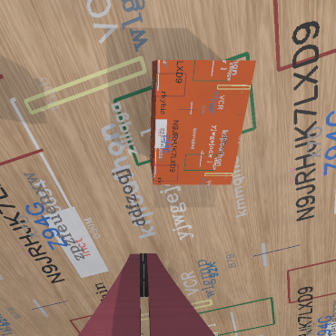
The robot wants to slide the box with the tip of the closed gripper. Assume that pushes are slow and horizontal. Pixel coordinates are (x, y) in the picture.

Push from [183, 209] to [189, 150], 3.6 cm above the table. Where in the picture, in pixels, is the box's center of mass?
[190, 121]

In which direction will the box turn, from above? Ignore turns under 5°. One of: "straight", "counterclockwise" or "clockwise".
straight
